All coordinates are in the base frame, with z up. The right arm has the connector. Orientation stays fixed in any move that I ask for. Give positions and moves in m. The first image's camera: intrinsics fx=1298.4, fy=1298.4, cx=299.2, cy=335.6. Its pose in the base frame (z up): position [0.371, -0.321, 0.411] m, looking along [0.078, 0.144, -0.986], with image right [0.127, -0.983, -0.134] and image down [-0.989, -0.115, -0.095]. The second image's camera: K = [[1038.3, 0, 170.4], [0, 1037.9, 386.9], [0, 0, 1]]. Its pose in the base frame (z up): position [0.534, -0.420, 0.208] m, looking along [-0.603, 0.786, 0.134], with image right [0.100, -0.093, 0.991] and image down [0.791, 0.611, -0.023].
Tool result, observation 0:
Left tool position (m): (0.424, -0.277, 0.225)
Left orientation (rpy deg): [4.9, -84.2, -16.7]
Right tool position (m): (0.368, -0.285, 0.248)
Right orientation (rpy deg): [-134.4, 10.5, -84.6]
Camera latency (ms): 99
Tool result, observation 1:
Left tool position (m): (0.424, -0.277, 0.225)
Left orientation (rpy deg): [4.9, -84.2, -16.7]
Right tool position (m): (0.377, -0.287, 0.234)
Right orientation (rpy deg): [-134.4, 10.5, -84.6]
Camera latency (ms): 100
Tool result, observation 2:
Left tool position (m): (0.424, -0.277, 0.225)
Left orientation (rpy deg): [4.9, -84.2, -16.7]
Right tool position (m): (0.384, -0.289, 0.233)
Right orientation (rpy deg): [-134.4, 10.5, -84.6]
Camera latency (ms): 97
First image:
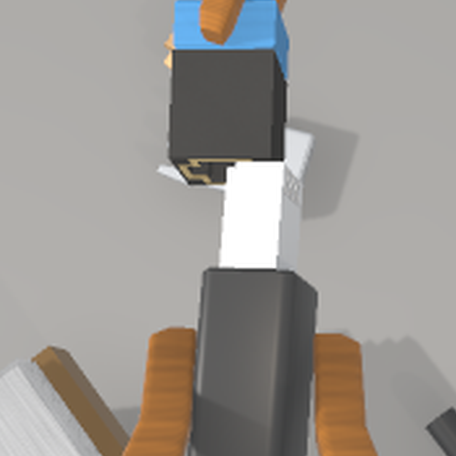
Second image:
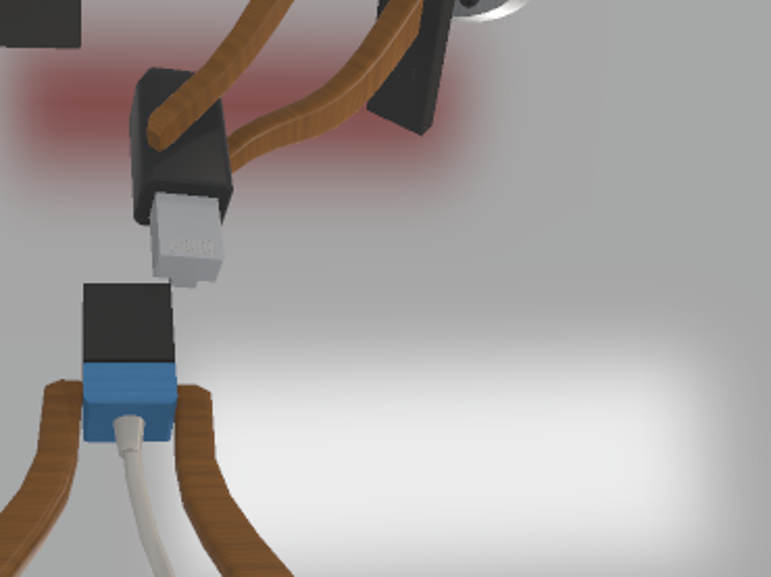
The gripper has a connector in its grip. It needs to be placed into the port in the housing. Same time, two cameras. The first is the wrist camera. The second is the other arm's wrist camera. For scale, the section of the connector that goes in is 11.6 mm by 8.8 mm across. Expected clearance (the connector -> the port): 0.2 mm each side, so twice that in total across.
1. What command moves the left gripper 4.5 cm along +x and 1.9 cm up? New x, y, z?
(0.469, -0.277, 0.244)
